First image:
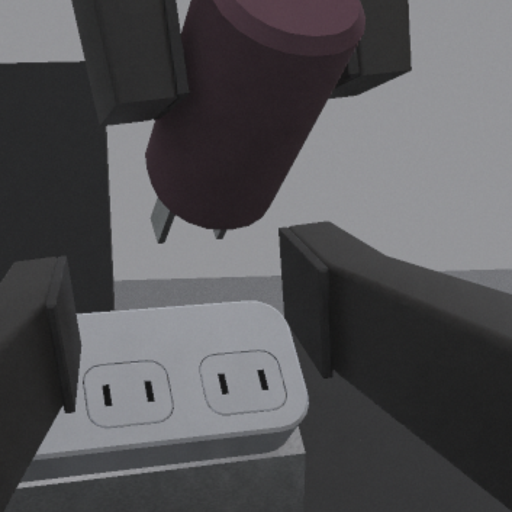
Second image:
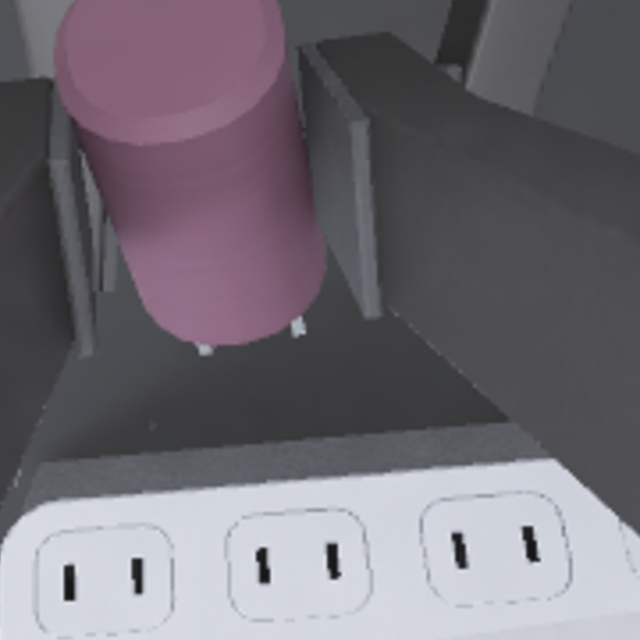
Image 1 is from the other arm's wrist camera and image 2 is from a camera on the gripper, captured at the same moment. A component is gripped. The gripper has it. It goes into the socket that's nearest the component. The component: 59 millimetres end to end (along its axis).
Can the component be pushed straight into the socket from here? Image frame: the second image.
No. Tilt the component's tail end 5° to the right, pivoting on its tip. Roll it 4° clockwise, as seen from its tail end. Shift the component 3.8 mm to the right and 1.2 mm toward the viewer. Then guide it straight in.
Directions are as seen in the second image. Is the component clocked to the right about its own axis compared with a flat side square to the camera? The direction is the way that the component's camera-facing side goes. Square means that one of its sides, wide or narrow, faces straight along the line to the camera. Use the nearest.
No
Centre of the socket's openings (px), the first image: [128, 393]
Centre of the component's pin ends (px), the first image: [186, 229]
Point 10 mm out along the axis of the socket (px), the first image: [131, 378]
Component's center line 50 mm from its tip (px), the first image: [268, 30]
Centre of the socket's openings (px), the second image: [298, 563]
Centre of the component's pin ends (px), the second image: [250, 326]
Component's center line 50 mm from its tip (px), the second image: [179, 86]
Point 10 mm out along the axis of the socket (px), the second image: [296, 541]
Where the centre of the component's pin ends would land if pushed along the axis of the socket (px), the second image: [276, 559]
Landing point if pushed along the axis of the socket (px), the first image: [141, 395]
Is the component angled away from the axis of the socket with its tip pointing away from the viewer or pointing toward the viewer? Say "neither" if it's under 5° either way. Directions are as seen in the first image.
neither
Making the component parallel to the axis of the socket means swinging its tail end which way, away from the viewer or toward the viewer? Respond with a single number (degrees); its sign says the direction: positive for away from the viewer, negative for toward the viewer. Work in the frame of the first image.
-2
